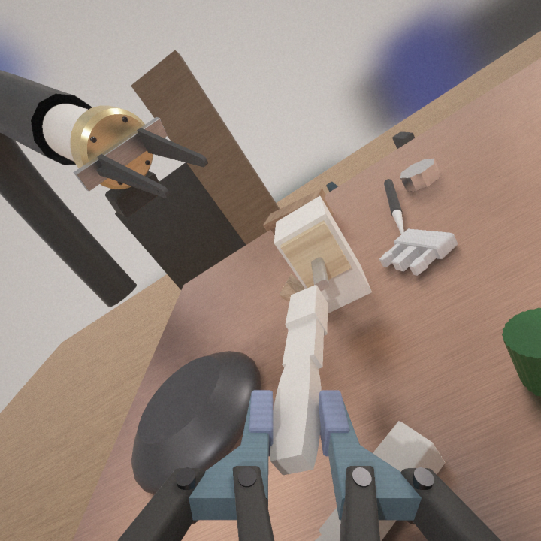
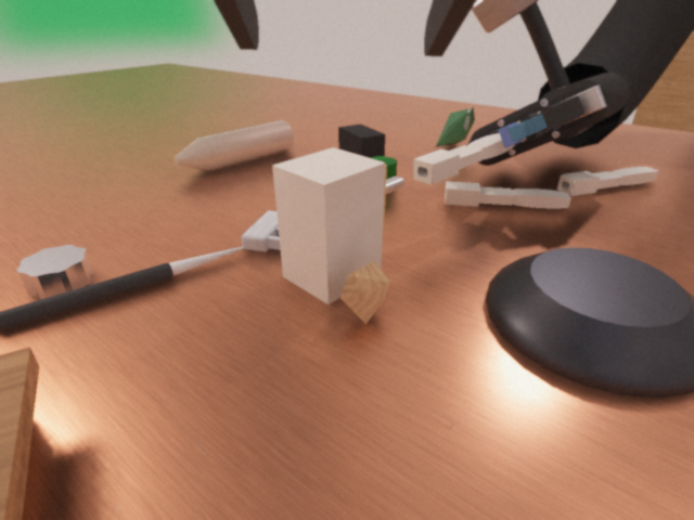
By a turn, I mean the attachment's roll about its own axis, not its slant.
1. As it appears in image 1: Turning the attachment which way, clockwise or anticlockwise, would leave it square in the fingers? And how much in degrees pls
31 degrees clockwise
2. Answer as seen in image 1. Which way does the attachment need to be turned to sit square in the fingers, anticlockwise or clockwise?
Clockwise
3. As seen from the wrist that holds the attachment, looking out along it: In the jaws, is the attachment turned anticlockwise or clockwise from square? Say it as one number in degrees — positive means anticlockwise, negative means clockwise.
31
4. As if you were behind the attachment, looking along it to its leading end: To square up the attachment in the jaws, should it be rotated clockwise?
Yes
